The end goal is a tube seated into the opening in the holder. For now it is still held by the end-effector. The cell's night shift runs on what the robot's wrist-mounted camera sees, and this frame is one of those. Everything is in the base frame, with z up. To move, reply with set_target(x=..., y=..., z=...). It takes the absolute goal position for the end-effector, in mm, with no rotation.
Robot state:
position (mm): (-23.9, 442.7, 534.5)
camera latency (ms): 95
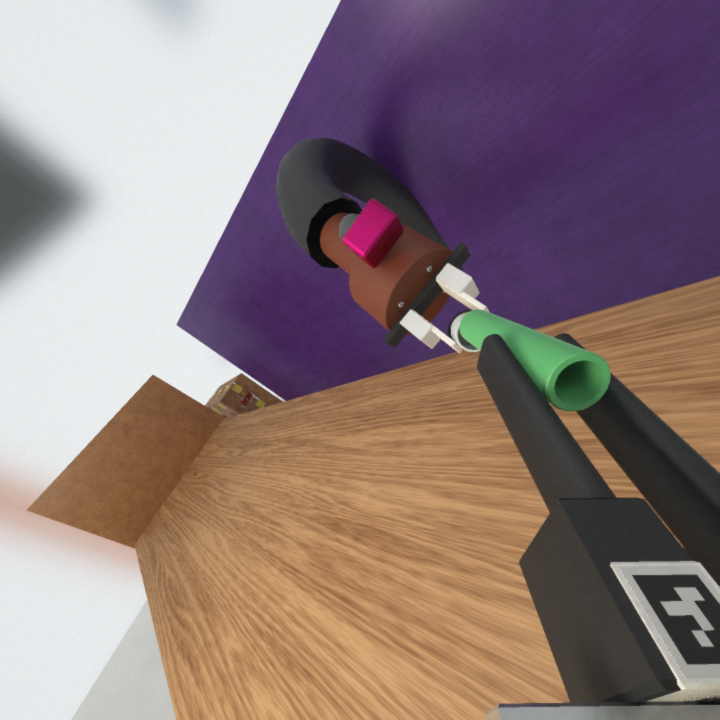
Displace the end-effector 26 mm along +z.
set_target(x=-23.9, y=442.7, z=560.5)
